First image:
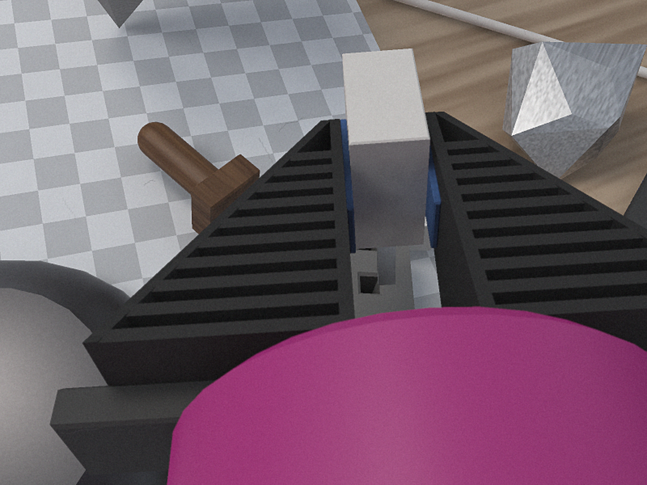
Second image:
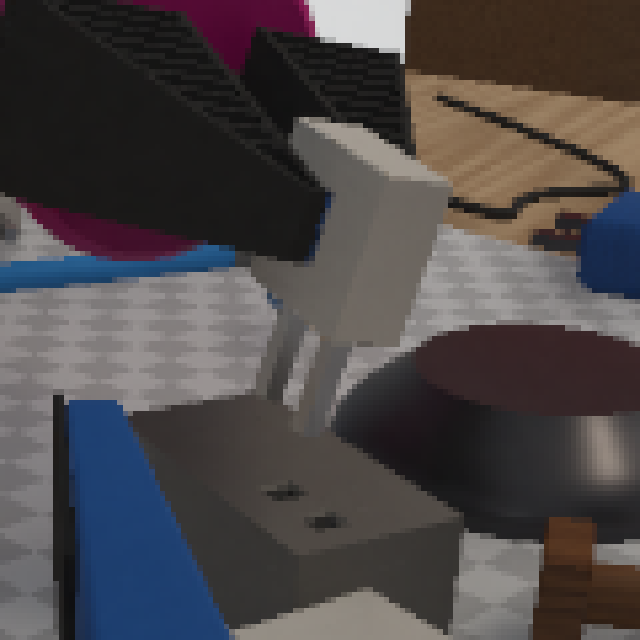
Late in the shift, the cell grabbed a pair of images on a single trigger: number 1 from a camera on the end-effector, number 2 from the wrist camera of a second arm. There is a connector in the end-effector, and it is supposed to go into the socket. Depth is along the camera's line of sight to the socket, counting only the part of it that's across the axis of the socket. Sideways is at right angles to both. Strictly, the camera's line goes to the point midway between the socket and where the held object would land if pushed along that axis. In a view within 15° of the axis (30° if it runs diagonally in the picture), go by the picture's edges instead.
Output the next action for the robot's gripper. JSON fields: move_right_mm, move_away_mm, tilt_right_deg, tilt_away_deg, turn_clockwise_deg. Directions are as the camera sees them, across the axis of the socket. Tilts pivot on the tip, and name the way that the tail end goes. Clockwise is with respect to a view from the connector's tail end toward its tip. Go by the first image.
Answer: {"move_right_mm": -2.7, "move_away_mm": 6.0, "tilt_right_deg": 14, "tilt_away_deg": -4, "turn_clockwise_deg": 1}
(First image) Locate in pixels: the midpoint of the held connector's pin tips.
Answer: (383, 256)
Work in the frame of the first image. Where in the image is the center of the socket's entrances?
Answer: (369, 261)
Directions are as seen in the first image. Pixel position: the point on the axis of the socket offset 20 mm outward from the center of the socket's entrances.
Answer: (387, 215)
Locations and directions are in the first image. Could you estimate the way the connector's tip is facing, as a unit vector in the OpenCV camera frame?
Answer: [0.07, 0.64, 0.76]
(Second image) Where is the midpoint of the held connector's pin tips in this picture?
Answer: (285, 413)
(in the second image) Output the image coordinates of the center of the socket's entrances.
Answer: (303, 505)
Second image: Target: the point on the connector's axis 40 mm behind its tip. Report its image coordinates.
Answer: (364, 180)
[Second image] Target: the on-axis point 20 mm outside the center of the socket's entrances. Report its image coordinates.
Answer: (311, 387)
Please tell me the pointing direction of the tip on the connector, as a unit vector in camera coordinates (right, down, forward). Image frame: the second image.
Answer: [-0.25, 0.94, 0.25]
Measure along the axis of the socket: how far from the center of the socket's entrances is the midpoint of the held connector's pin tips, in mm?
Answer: 13 mm
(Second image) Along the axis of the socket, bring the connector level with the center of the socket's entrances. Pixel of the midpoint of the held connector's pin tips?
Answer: (279, 490)
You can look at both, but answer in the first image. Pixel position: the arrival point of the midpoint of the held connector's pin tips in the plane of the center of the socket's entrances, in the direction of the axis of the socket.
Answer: (371, 285)
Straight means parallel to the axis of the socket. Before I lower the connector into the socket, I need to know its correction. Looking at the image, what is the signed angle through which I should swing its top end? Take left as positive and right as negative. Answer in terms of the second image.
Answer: 14°
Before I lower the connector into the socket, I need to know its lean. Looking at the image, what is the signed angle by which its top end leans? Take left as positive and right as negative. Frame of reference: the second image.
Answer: -14°
